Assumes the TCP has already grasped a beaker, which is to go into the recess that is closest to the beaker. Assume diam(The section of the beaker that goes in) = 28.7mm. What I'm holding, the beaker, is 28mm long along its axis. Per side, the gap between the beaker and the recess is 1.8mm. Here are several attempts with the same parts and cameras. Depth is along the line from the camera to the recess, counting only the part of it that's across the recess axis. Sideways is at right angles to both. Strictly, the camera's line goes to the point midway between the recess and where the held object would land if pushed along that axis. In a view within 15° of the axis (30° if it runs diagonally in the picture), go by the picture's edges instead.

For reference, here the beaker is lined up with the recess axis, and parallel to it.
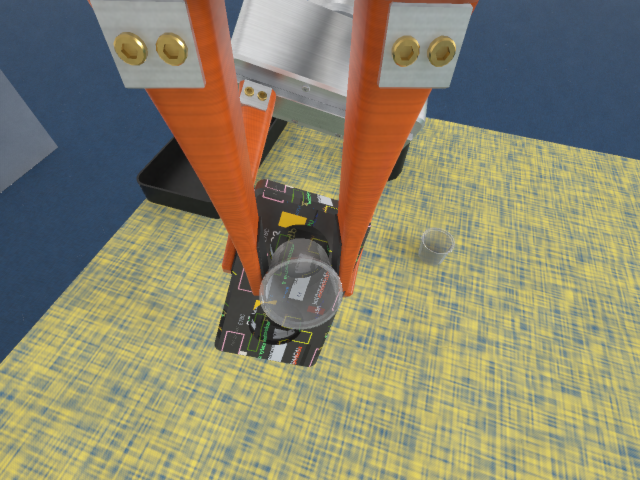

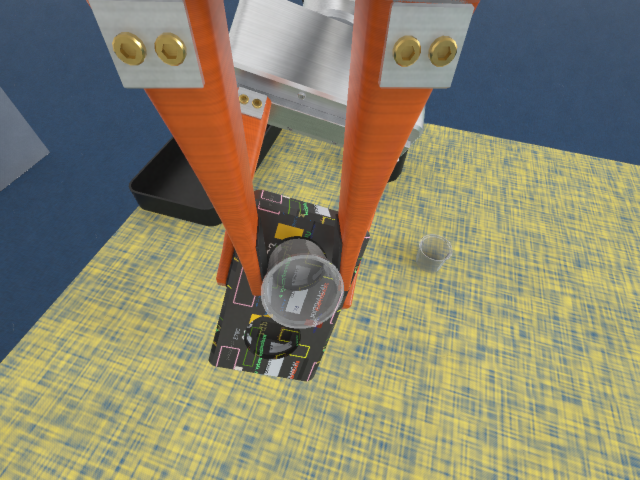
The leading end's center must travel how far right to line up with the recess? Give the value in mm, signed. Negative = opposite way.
-0.2

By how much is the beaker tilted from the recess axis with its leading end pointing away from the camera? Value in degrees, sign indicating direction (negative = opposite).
3

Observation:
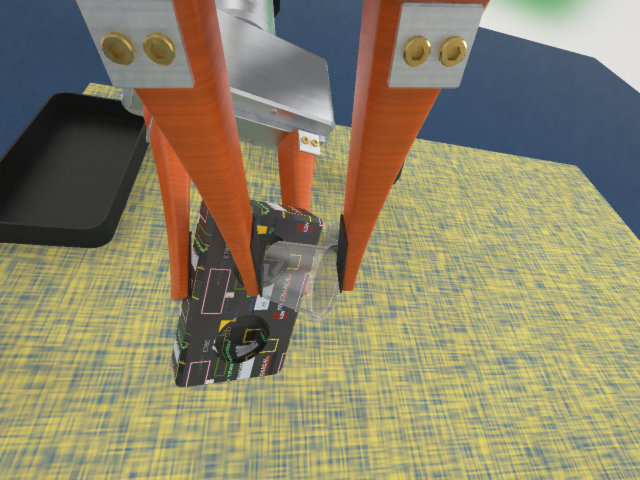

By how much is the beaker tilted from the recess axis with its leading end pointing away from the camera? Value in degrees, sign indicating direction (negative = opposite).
-20

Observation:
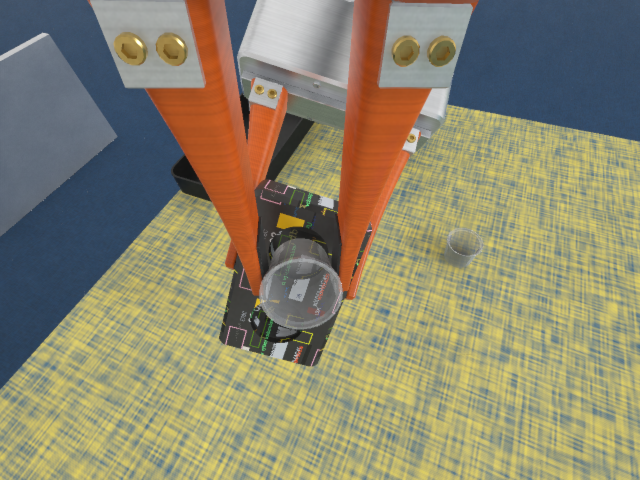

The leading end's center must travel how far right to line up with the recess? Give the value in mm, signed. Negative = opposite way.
-2.1

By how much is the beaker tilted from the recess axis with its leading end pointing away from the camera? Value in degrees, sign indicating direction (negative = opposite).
3

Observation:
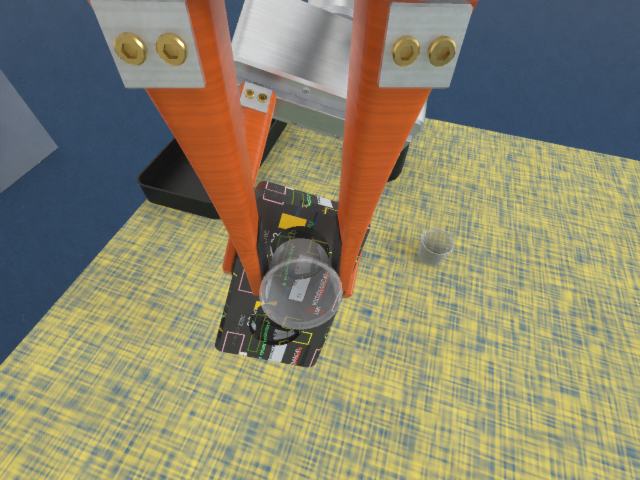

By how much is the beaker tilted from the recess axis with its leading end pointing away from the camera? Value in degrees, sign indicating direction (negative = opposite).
0

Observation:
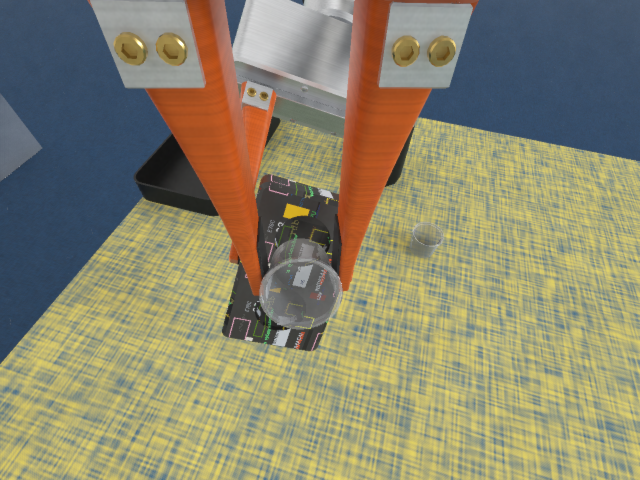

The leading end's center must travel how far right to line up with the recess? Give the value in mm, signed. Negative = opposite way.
3.0

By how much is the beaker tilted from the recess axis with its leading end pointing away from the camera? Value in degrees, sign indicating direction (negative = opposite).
0

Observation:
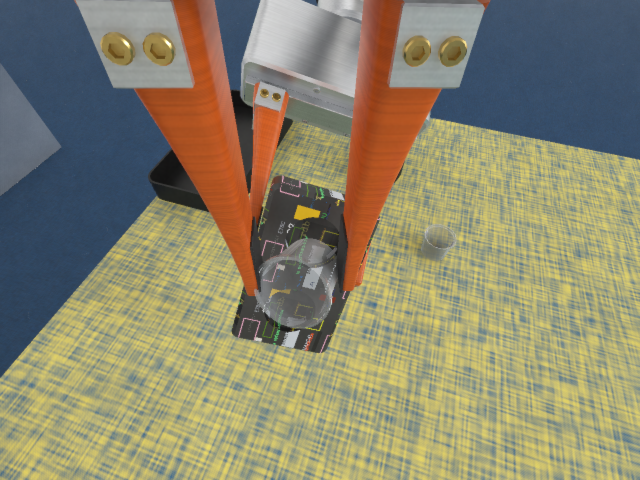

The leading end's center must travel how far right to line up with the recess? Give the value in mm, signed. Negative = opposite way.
2.1

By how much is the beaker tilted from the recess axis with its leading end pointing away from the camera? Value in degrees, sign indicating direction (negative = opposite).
3

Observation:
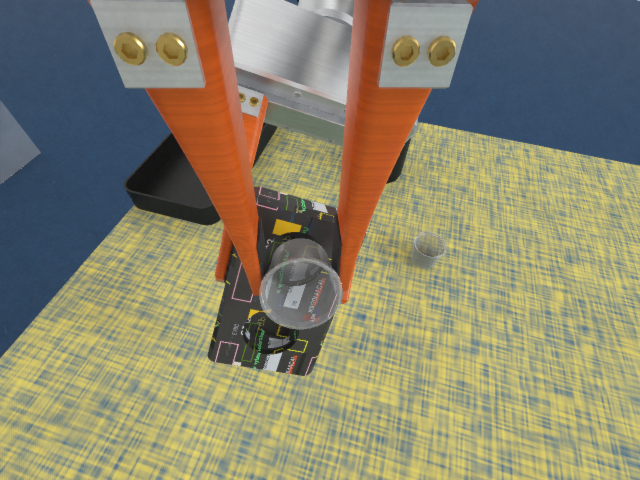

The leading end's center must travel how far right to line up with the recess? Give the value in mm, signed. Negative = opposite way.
-2.7

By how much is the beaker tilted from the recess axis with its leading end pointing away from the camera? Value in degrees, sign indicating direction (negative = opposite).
0
